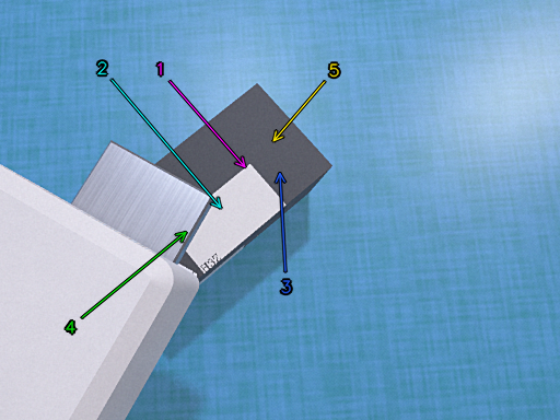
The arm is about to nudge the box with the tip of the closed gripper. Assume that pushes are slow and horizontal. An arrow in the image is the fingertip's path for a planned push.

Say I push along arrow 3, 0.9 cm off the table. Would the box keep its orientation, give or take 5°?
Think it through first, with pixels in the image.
The push goes from (285, 271) to (279, 173).
In the image, it goes mostly up.
The center of mass is at (213, 202). Projected to the push's height, it's at (214, 208).
The push's line passes right of the center of mass.
Pushing up, right of the center of mass, turns it counterclockwise.
Answer: No.
